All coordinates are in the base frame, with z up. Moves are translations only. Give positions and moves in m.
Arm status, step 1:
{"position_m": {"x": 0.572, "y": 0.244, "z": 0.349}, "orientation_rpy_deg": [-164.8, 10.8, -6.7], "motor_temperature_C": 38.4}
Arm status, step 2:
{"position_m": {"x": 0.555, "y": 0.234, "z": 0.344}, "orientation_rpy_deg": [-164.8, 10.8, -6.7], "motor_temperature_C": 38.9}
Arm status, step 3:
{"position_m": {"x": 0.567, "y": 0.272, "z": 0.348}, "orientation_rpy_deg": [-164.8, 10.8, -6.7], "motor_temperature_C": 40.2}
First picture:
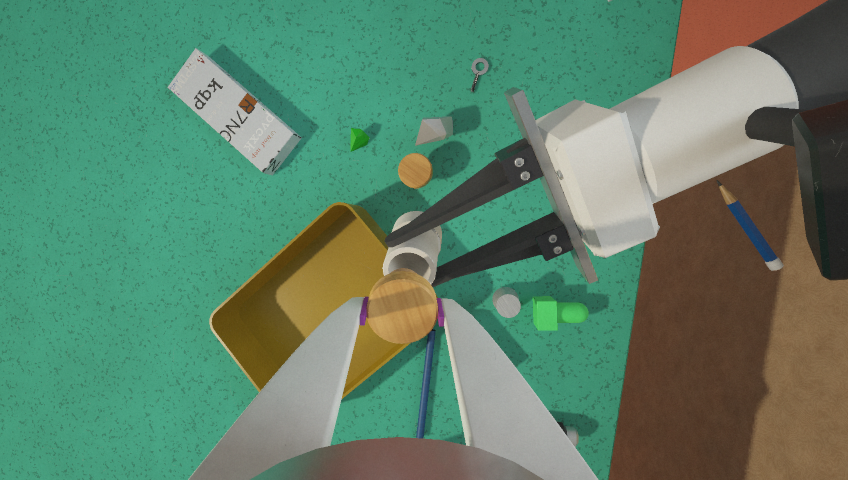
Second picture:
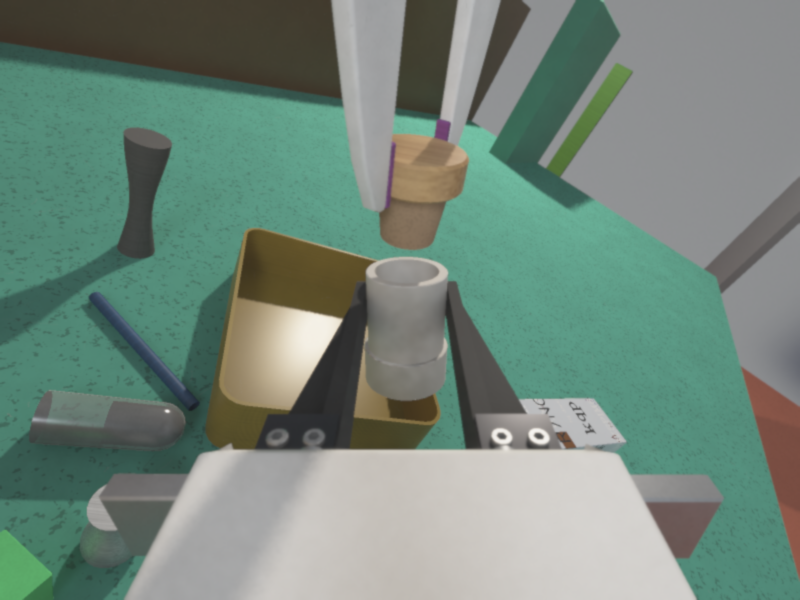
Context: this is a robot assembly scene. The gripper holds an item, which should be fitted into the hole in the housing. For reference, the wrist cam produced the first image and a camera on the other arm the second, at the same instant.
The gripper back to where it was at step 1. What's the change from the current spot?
{"x": 0.005, "y": -0.028, "z": 0.001}
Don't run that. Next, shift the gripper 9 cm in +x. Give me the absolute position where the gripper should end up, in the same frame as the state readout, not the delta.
{"x": 0.657, "y": 0.272, "z": 0.348}
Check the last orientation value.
[-164.8, 10.8, -6.7]
